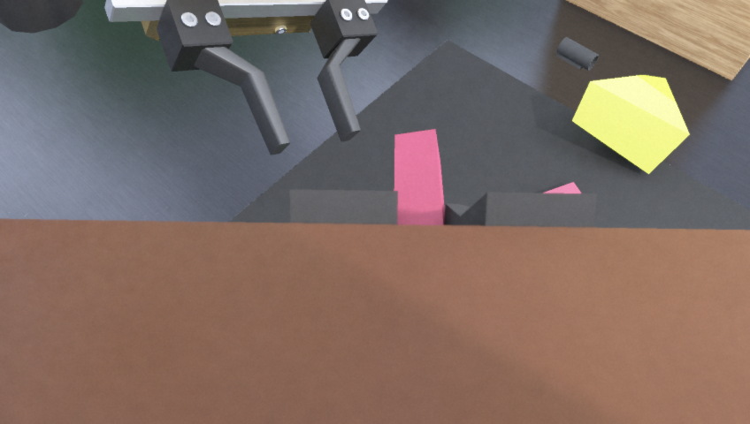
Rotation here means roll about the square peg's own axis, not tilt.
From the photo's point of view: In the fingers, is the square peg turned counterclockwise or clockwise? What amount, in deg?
Counterclockwise, 10.8°
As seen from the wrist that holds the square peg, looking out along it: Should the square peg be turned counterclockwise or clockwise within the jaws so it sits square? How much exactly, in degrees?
Clockwise, 10.8°
